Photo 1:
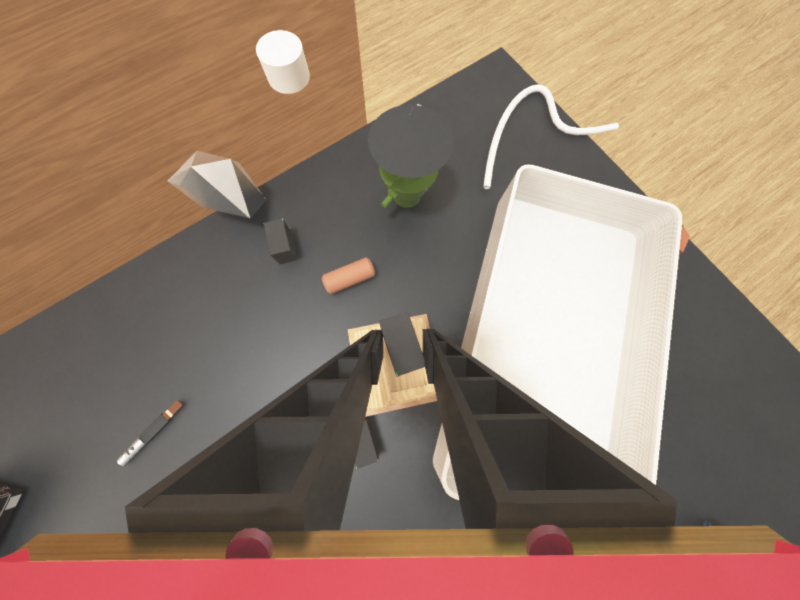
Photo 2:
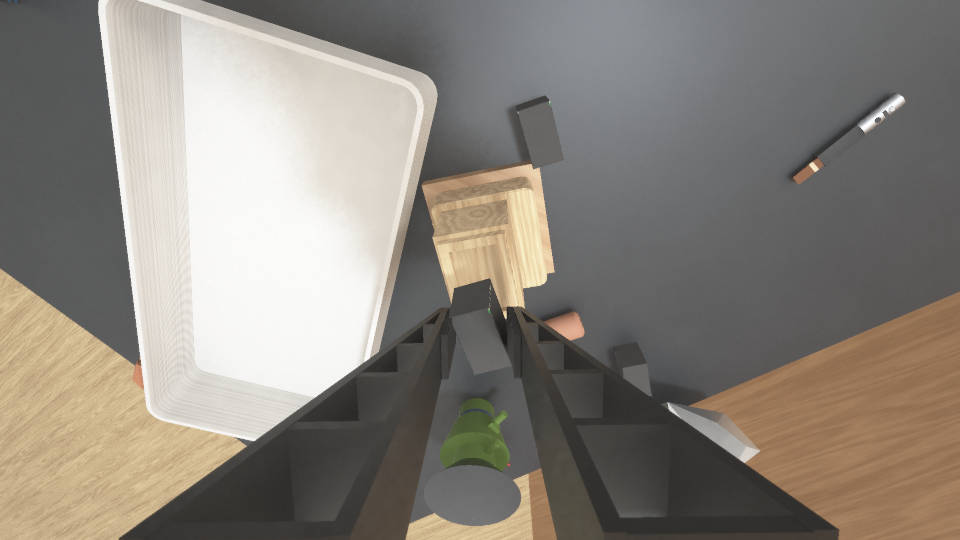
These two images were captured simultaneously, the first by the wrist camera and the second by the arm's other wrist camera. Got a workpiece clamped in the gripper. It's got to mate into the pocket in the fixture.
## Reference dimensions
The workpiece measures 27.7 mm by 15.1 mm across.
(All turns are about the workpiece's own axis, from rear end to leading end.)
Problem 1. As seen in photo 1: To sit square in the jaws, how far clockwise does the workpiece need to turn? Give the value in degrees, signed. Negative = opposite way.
18
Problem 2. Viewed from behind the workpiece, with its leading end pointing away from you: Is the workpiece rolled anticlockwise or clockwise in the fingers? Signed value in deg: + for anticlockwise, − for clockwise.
18
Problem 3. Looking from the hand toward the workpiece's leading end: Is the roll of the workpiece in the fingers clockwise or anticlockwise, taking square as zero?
Anticlockwise
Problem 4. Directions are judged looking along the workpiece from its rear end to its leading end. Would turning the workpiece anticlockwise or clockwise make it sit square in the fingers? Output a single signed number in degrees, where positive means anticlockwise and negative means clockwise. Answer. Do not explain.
-18
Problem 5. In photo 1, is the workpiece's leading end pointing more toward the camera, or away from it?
Away
